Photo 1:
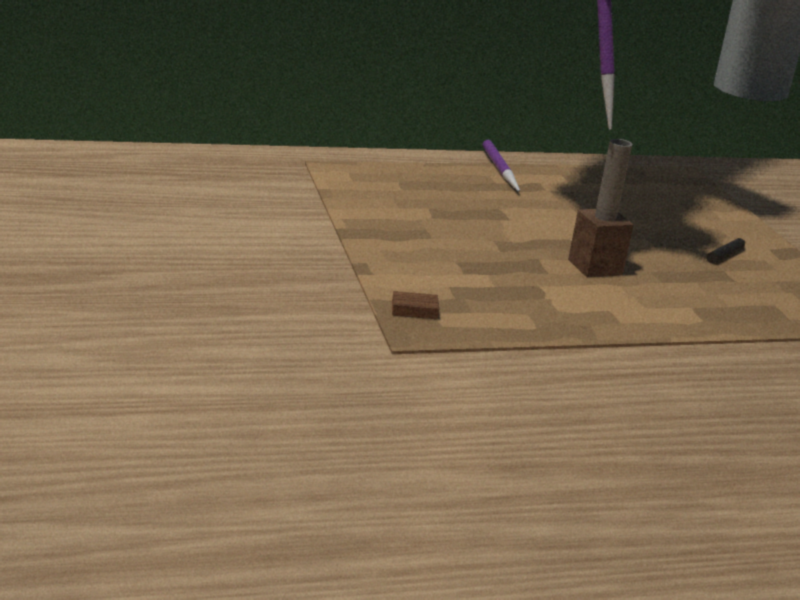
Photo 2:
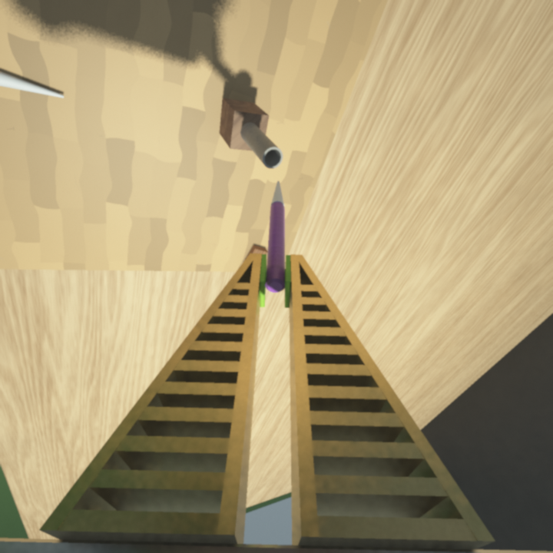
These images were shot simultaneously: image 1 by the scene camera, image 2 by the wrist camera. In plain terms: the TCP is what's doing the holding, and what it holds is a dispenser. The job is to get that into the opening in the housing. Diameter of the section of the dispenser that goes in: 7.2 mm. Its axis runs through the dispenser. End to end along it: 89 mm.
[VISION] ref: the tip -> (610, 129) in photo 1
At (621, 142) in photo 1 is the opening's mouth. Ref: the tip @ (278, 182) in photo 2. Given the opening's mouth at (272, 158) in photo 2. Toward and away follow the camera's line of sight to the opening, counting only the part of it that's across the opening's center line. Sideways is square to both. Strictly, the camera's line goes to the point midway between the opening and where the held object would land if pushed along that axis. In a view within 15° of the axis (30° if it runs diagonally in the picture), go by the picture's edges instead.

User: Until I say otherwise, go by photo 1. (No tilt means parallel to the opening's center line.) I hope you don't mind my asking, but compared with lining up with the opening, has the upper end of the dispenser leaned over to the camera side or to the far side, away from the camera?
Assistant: Far side
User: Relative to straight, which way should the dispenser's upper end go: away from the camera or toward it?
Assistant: Its upper end should go toward the camera.
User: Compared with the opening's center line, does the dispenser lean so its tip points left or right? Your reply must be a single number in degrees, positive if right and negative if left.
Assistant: +14.2
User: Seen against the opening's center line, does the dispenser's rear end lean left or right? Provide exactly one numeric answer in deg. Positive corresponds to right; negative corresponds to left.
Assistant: -14.2
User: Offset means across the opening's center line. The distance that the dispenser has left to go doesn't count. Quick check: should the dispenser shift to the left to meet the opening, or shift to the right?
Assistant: It should shift to the right.
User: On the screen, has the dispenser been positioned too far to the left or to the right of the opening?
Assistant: It has been positioned too far to the left.
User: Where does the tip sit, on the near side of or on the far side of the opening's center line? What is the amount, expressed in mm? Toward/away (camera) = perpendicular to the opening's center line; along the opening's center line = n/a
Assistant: 7.5 mm to the near side
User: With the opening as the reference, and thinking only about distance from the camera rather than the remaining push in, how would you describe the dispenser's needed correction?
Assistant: Further from the camera
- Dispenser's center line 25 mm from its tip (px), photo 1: (608, 83)
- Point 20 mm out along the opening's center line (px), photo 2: (285, 172)
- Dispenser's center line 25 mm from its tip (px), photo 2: (277, 203)
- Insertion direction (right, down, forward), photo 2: [-0.35, -0.64, 0.68]
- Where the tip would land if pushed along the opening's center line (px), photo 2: (272, 175)
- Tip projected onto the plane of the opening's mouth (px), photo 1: (607, 144)
